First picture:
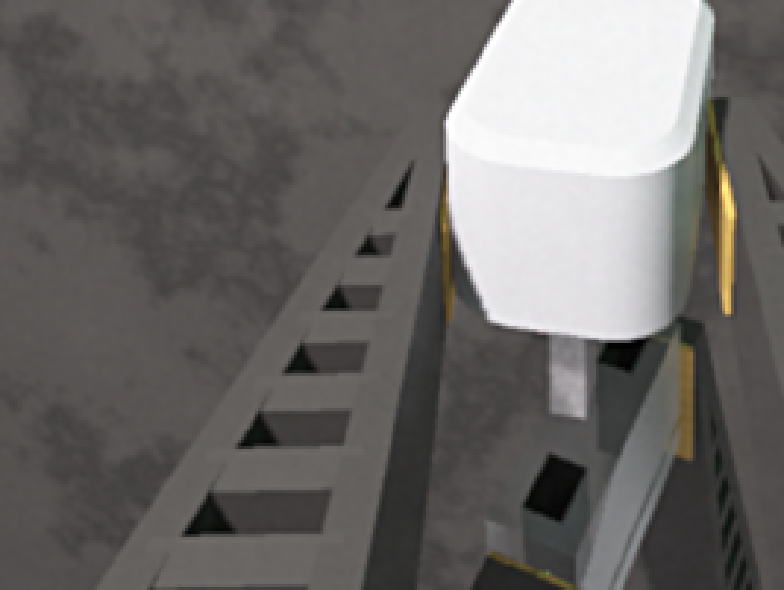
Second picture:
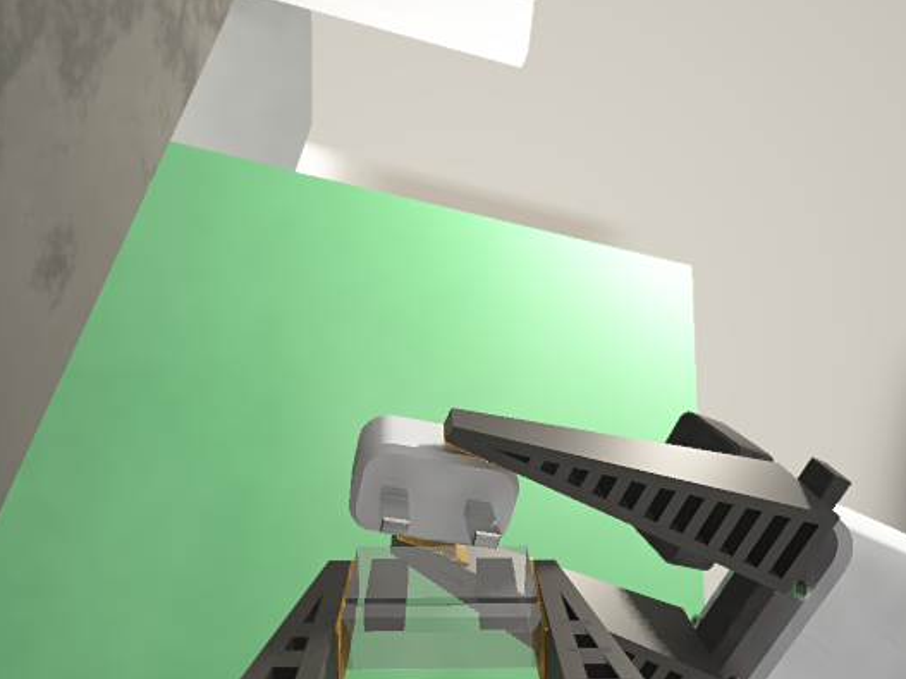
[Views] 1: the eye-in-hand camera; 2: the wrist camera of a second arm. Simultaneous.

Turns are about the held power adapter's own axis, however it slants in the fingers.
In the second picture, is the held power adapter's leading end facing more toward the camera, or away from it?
toward
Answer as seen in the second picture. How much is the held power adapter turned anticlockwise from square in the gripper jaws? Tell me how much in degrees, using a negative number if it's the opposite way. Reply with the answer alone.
11
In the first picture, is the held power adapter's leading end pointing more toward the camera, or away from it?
away
